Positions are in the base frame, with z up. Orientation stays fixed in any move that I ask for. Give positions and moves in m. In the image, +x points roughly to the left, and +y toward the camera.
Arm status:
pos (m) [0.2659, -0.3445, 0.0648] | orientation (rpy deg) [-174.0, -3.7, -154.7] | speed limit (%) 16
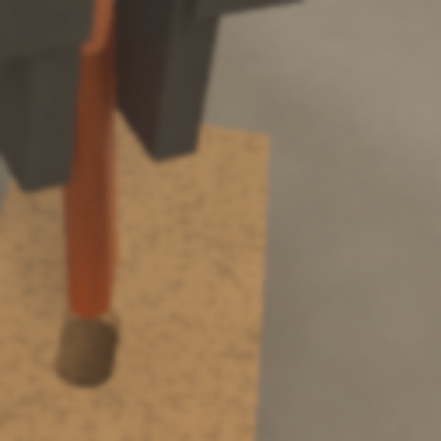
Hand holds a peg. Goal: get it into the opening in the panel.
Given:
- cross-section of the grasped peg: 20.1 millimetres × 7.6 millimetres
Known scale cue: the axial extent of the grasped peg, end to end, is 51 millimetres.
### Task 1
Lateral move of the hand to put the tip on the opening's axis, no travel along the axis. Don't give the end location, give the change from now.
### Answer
[-0.0003, 0.0037, 0.0000]
